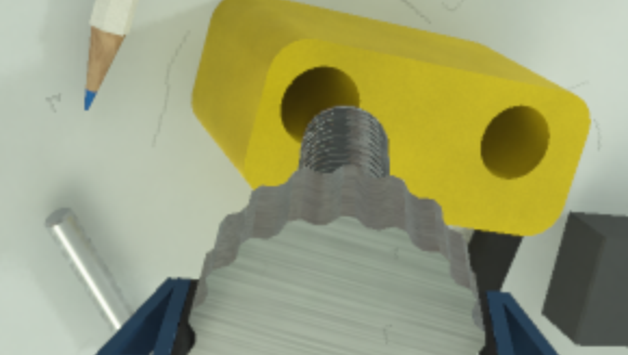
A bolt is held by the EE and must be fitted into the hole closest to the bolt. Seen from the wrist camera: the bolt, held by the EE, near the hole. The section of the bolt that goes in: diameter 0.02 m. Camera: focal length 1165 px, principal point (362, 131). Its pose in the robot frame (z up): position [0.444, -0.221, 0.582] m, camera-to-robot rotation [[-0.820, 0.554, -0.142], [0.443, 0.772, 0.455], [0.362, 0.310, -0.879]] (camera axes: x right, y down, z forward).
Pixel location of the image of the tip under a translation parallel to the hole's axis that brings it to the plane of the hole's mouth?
(317, 118)
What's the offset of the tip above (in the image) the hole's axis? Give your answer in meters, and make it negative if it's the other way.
-0.0029
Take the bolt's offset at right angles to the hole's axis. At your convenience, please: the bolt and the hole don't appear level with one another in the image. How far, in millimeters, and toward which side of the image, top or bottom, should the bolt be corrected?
Toward the top, 2.9 mm
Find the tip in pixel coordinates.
(345, 144)
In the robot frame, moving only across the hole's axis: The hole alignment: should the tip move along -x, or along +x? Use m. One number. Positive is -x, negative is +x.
+0.0021
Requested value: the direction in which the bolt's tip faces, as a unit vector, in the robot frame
[-0.35, 0.13, -0.93]
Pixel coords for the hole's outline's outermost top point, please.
(320, 66)
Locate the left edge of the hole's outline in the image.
(280, 111)
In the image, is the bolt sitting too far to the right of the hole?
No
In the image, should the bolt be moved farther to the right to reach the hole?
Yes
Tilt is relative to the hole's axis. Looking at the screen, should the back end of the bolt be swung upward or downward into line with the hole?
upward
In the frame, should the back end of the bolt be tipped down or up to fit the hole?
up
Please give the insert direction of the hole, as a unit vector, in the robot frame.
[0.00, 0.00, -1.00]
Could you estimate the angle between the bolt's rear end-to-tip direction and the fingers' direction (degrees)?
0
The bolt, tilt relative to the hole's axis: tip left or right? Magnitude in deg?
21 degrees right
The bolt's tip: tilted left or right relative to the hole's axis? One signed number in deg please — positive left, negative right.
-21
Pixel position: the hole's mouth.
(320, 107)
